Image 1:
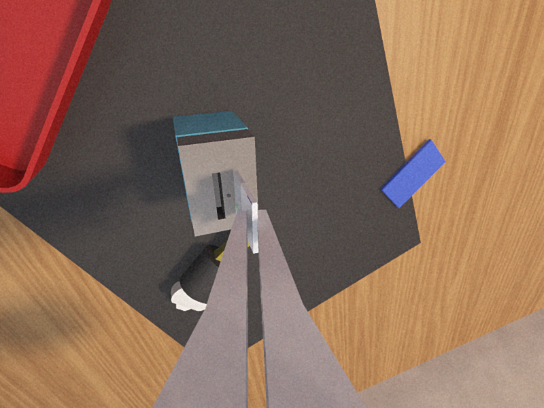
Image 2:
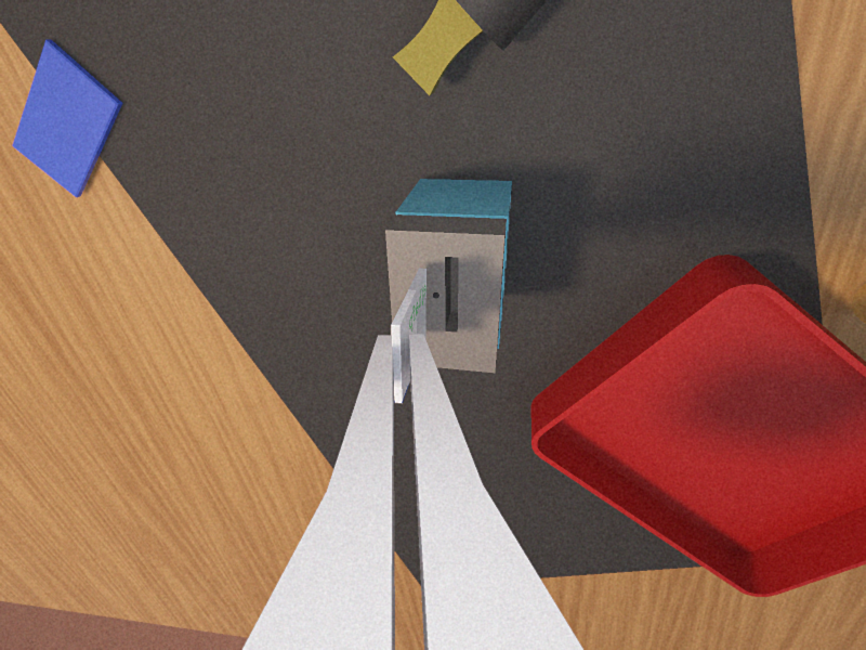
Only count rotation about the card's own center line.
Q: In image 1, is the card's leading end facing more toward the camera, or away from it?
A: away
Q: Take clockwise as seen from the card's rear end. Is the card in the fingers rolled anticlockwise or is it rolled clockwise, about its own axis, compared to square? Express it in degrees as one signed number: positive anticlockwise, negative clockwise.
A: +0.2
